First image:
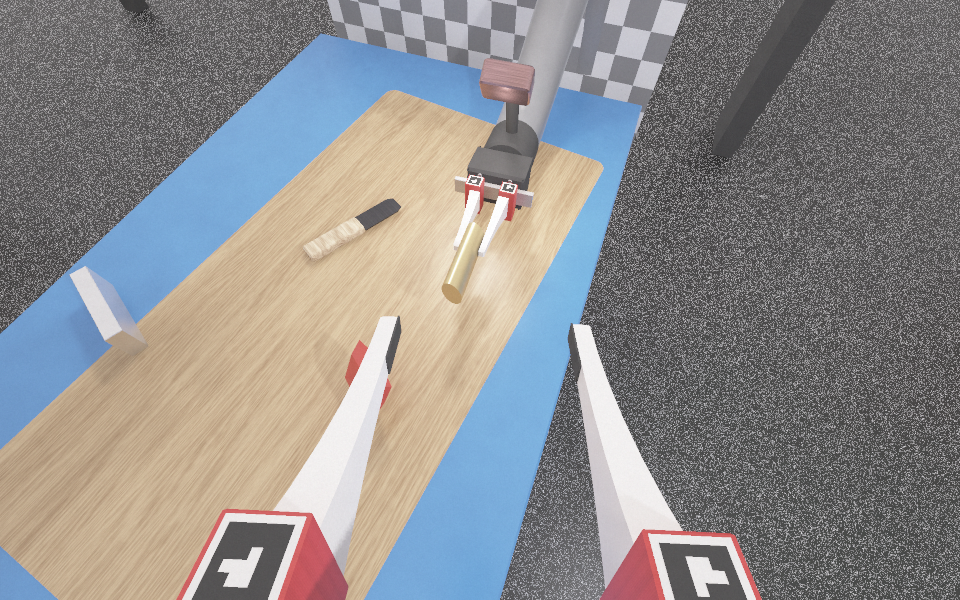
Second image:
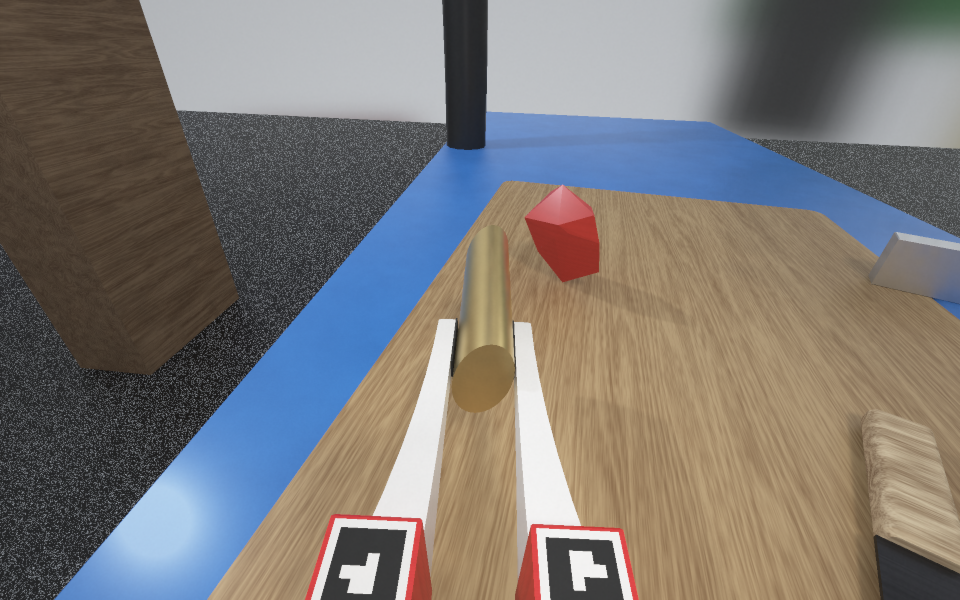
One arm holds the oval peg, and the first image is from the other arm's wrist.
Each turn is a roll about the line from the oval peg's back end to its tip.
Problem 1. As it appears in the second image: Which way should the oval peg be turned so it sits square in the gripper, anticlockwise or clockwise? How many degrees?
anticlockwise, 14 deg
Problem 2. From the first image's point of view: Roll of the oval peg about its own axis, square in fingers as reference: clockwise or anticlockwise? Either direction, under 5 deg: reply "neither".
anticlockwise
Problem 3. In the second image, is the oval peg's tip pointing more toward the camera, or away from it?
away
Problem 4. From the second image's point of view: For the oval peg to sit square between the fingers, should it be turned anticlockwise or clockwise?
anticlockwise
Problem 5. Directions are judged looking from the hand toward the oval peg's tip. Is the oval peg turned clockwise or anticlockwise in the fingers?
clockwise
